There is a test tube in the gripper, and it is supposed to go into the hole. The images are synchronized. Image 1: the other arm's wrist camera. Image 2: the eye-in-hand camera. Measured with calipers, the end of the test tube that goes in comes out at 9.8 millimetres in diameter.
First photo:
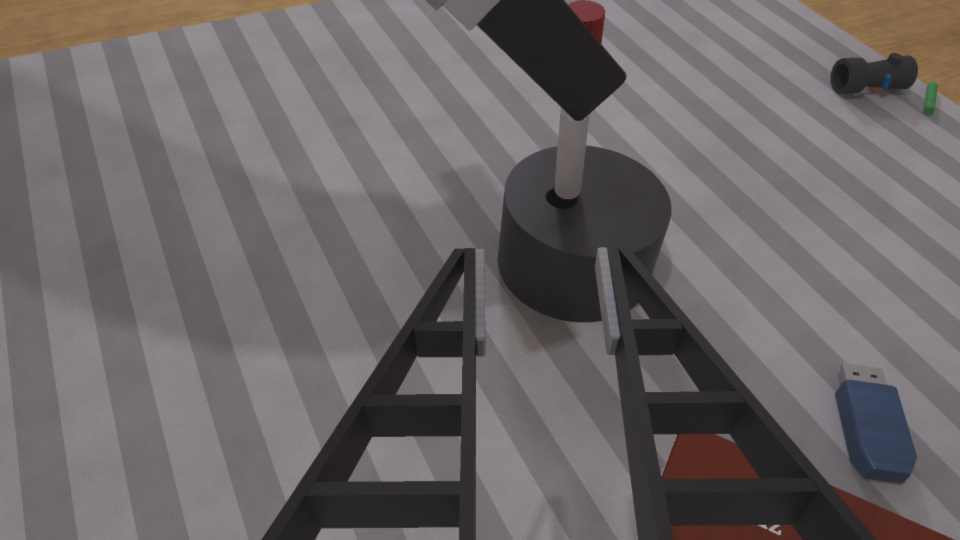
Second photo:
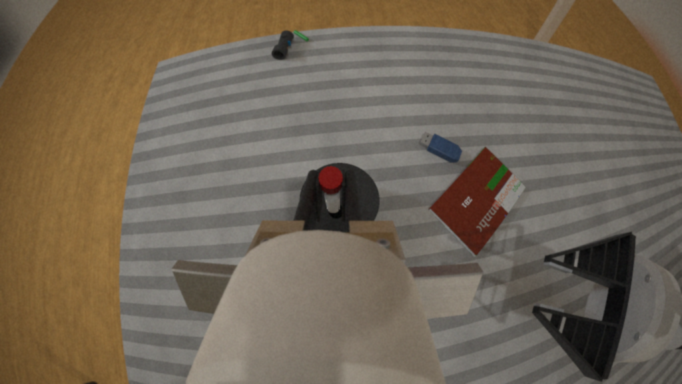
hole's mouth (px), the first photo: [561, 197]
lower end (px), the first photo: [567, 191]
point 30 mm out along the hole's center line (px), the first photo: [573, 131]
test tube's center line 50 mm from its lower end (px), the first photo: [578, 76]
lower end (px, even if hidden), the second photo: [333, 206]
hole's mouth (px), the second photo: [336, 211]
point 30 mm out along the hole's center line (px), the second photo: [335, 199]
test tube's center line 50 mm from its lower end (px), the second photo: [331, 189]
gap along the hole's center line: 0.5 mm
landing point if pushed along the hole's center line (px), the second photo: [333, 207]
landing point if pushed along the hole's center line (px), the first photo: [567, 192]
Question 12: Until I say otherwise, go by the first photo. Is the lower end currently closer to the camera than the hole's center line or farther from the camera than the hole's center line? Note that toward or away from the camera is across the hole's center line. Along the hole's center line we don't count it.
farther
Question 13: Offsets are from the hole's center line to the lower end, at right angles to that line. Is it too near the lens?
No
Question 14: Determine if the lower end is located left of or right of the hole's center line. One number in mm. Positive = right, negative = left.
+1.6
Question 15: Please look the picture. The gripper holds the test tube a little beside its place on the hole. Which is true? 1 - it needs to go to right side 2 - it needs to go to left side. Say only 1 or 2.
2
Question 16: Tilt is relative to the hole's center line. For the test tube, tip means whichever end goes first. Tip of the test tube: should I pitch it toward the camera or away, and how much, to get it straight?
Toward, 3°
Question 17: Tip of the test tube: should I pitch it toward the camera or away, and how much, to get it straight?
Toward, 3°
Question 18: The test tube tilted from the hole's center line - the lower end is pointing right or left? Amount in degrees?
right, 4 degrees
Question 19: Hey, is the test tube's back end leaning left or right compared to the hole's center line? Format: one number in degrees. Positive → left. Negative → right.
+4
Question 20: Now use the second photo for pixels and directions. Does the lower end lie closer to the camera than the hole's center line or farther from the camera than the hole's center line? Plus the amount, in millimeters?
farther, 3.5 mm
